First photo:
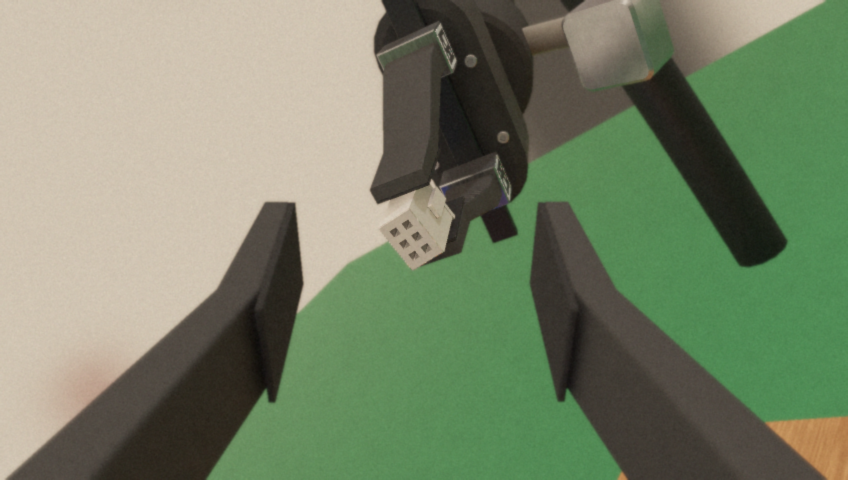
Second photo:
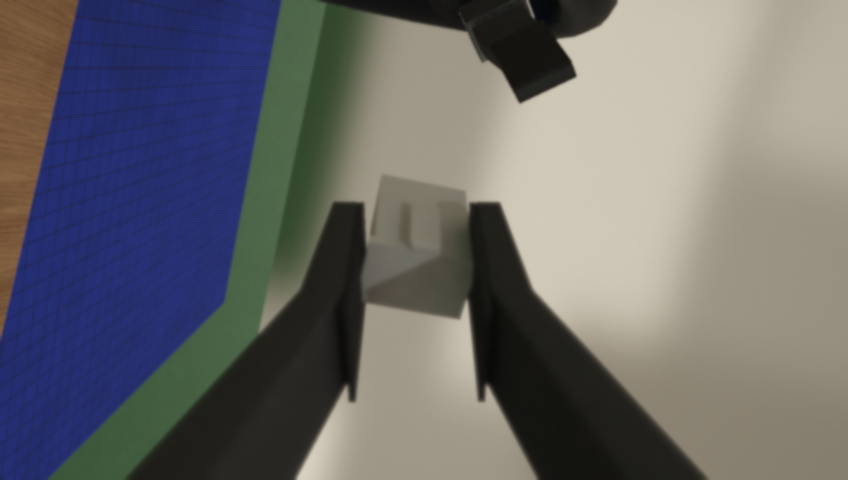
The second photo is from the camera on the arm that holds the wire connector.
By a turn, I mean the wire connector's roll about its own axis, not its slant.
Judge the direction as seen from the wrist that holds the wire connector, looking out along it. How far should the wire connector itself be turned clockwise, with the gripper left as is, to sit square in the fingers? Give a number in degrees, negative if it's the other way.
-12

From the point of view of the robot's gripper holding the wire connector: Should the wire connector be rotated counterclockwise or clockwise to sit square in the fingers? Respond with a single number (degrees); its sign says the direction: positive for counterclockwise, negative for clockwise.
12

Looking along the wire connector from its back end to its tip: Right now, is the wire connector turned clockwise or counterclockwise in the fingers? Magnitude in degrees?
Clockwise, 12°

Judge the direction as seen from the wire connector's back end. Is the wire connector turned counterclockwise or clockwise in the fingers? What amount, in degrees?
Clockwise, 12°
